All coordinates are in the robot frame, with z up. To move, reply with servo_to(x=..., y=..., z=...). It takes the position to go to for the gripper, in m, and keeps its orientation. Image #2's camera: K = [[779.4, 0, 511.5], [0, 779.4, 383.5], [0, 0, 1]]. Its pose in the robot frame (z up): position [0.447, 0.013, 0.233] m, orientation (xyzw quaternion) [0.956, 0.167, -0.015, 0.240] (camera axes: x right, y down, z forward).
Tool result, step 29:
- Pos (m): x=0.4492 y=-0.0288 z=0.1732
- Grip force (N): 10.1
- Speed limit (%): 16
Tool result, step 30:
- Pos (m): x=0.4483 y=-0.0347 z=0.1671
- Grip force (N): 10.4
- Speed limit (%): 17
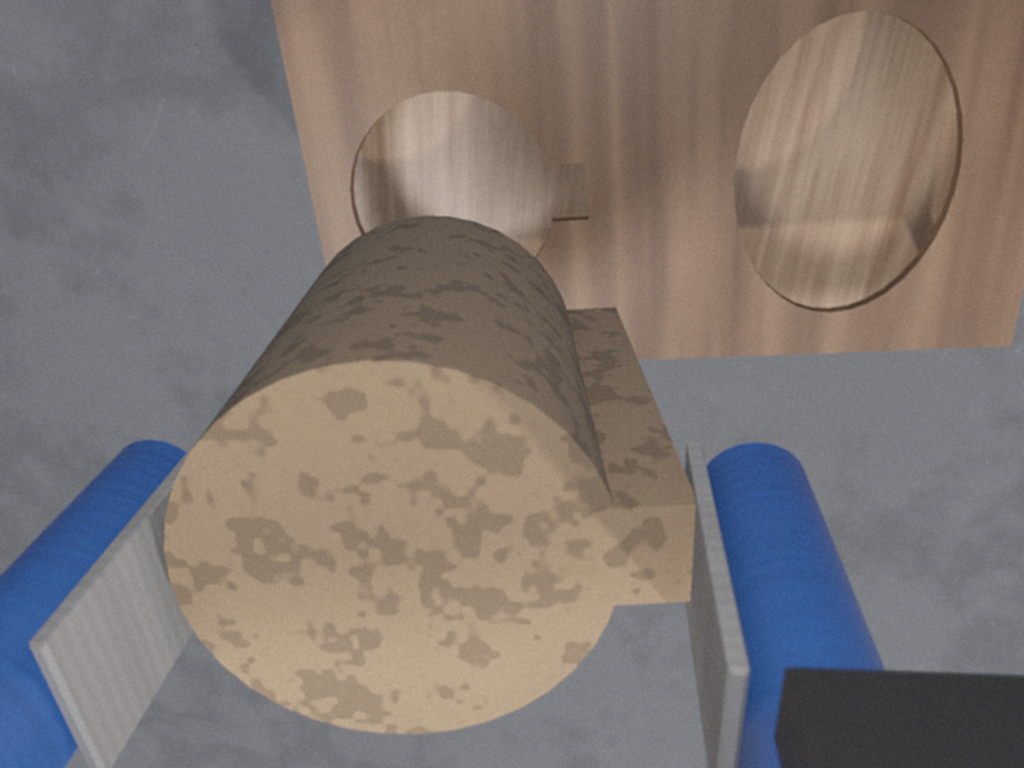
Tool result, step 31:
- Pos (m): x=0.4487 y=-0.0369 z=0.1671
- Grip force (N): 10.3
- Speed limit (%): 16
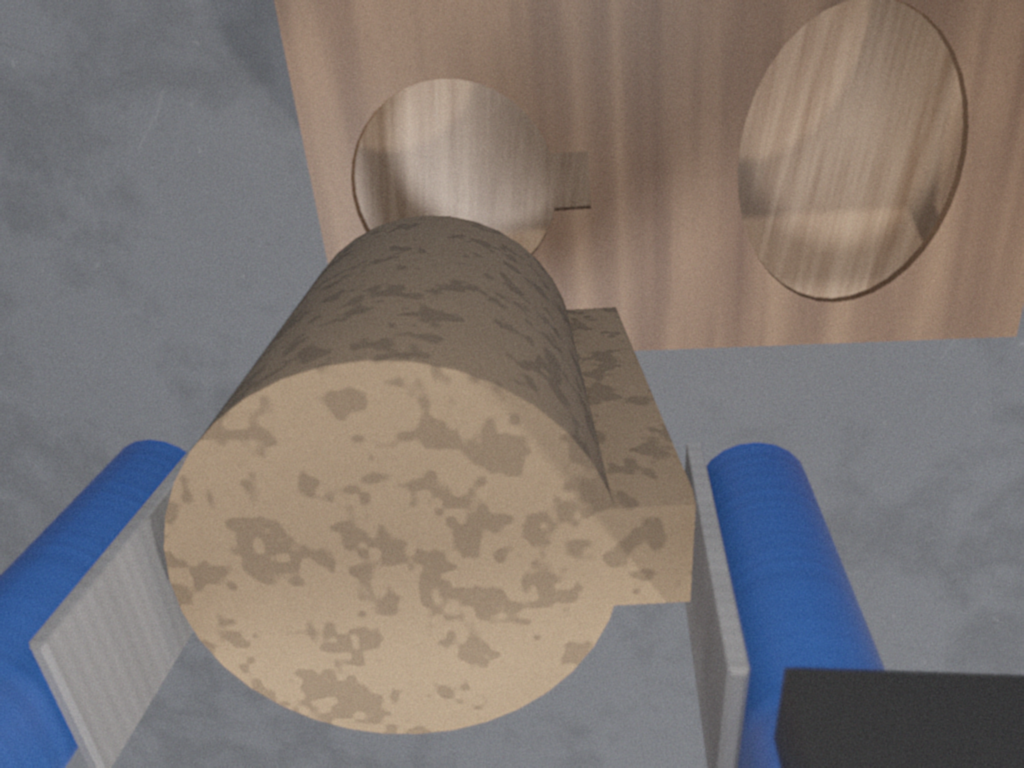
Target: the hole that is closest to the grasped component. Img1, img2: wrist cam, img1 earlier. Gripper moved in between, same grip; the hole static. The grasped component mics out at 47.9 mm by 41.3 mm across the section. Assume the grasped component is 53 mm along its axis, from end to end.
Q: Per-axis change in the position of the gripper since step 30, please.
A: x=0.0004 y=-0.0022 z=0.0000

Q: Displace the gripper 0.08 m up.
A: servo_to(x=0.4487, y=-0.0369, z=0.2471)

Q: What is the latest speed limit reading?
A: 16%
